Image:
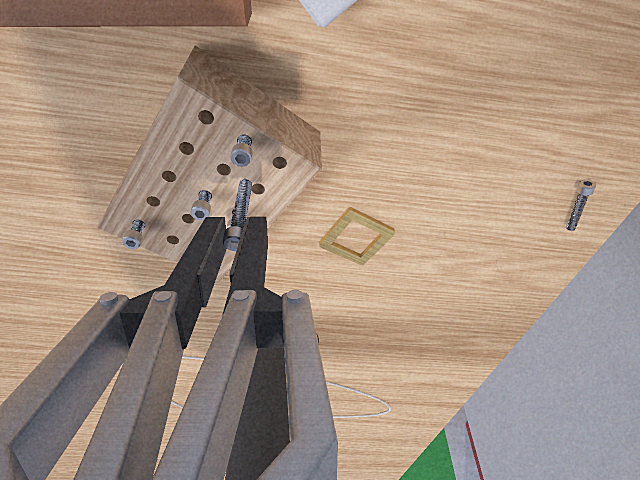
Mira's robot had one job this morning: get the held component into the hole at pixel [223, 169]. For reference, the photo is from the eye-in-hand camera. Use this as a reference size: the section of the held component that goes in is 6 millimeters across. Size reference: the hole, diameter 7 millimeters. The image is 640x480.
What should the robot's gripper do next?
Tilt the held component's rear end 5° towards the camera, pivoting on its leading end. Shift the held component 11.3 mm left and 7.8 mm away from the camera. Then push it straight in.
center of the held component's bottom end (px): (245, 183)
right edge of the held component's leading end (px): (252, 184)
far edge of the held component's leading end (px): (244, 187)
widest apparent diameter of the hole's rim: 15 px
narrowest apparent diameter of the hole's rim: 11 px
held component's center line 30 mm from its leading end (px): (236, 231)
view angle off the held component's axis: 41°
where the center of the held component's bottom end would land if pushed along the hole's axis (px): (249, 162)
